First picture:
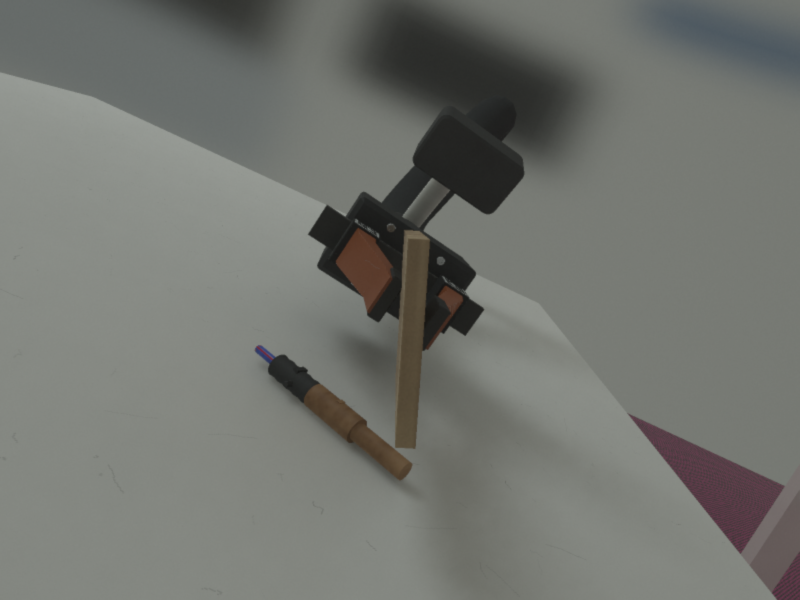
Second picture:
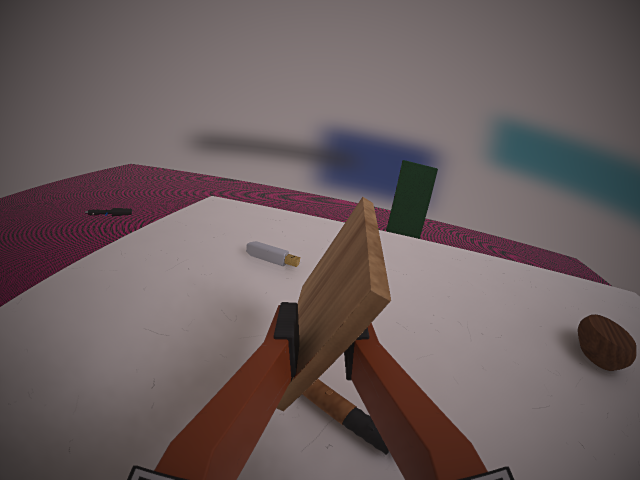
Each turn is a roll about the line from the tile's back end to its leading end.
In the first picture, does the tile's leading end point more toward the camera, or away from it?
Toward
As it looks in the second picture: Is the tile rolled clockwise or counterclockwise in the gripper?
Clockwise
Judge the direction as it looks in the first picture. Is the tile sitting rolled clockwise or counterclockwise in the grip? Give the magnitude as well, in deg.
30 degrees counterclockwise
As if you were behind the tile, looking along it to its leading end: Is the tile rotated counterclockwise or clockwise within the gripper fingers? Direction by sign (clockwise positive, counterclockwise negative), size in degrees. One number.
30
